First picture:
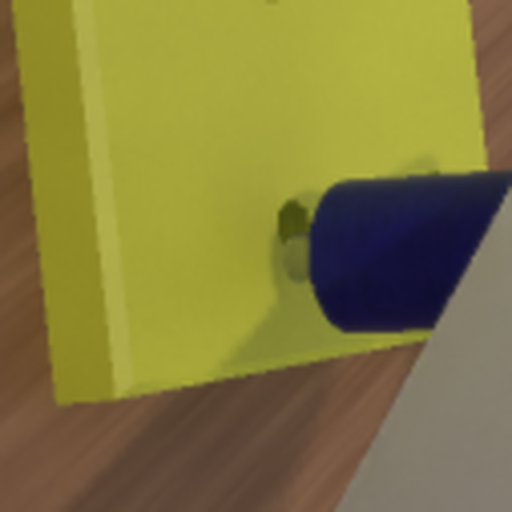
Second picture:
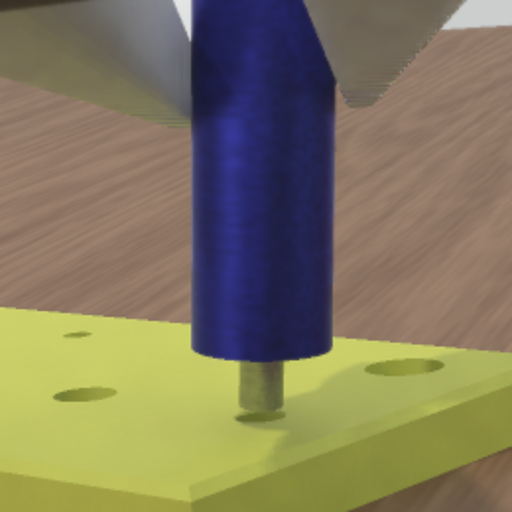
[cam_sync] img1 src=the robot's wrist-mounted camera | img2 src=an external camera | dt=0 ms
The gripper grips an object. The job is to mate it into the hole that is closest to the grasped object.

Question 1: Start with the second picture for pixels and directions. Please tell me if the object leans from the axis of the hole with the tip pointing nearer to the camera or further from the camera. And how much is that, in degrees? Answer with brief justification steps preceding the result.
If it were straight, the object would be seen about 77° from end-on
It's seen about 77° from end-on
Its back end leans 77 - 77 = 0°
=> 0°

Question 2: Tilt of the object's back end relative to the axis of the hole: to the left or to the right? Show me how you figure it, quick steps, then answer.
Tip at (261, 406)
30 mm back along its center line: (263, 44)
If it were straight, that would be at (238, 45)
The difference has a component of 25.8 px to the right
At about 12.48 px/mm, that's 25.8 / 12.48 = 2.1 mm
Its back end leans asin(2.1 / 30) = 4° that way, so its tip points to the left
=> right

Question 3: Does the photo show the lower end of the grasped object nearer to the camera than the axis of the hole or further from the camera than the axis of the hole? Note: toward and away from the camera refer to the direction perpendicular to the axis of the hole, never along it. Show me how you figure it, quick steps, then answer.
The second picture: tip at (261, 406), hole at (259, 416)
The first picture: tip at (295, 259), hole at (295, 227)
Let g be the gap along the axis, d the offset away from the second picture's camera, and s the offset to the right in the second picture
s ≈ 0.2 mm
In the second picture it looks 0.8 mm out along the axis: 0.97 g + 0.23 d = 0.8
In the first picture it looks 2.4 mm across the axis (down is positive): -0.64 d + 0.77 s = 2.4
Solving: g = 1.7 mm, d = -3.5 mm
=> nearer

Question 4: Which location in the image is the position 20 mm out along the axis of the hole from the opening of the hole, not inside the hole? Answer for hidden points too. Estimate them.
(245, 183)

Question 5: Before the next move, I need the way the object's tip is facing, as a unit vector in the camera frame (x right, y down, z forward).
[0.02, 0.97, 0.25]

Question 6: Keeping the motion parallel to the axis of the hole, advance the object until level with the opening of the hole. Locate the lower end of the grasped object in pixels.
(262, 425)

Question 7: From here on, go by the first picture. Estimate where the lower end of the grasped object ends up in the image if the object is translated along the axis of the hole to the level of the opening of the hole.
(278, 261)

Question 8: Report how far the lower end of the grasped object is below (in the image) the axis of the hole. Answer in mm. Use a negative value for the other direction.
+2.4

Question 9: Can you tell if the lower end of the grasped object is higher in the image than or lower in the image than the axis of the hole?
lower
